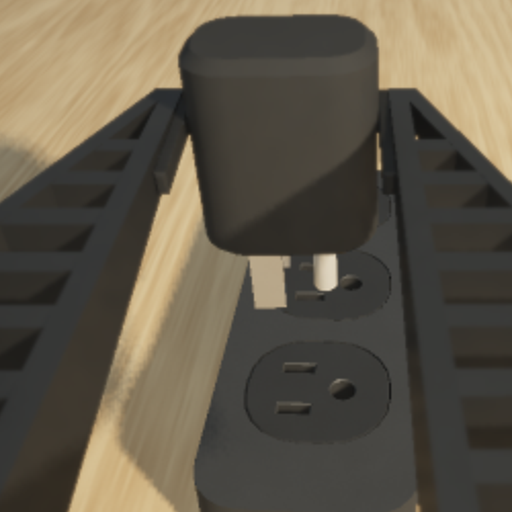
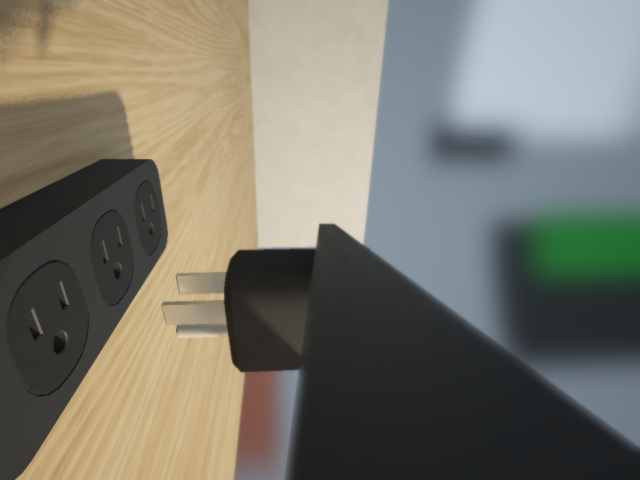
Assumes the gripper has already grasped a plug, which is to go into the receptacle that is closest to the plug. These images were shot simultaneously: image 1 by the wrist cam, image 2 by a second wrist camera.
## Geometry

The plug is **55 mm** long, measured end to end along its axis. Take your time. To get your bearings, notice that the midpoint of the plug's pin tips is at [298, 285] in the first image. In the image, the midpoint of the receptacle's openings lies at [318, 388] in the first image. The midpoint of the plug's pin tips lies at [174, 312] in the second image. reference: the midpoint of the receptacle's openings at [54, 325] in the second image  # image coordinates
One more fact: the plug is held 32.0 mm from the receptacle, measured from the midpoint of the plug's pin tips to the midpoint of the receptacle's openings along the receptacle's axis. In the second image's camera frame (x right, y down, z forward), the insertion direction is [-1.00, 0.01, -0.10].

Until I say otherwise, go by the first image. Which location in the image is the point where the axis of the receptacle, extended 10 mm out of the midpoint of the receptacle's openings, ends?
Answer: [317, 357]
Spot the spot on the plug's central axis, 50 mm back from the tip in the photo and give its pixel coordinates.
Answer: [281, 64]
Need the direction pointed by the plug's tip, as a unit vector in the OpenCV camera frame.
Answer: [0.01, 0.81, 0.58]
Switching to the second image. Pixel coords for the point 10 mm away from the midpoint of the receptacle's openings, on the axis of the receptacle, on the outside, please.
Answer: [93, 324]
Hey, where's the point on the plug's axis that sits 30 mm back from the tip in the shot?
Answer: [285, 309]
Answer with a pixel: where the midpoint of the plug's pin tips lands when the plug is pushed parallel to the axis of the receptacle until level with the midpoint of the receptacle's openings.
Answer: [49, 316]
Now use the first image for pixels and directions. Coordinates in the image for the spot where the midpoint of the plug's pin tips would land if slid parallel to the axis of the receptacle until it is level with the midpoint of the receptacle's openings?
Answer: [302, 390]
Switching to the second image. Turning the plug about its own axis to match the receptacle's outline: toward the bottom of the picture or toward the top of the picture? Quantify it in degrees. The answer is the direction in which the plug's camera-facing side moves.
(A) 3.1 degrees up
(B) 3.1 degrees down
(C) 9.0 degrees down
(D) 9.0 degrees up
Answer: A
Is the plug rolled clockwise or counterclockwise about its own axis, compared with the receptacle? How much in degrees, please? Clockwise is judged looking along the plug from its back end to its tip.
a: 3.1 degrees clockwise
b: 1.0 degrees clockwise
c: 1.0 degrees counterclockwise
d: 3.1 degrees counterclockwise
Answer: d
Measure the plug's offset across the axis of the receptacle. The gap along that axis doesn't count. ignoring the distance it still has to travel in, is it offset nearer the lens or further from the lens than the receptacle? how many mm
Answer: nearer the lens, 2.8 mm
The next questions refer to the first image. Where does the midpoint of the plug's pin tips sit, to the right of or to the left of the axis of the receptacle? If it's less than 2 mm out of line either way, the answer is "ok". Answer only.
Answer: left
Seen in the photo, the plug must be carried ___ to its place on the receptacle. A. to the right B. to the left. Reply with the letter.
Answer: A
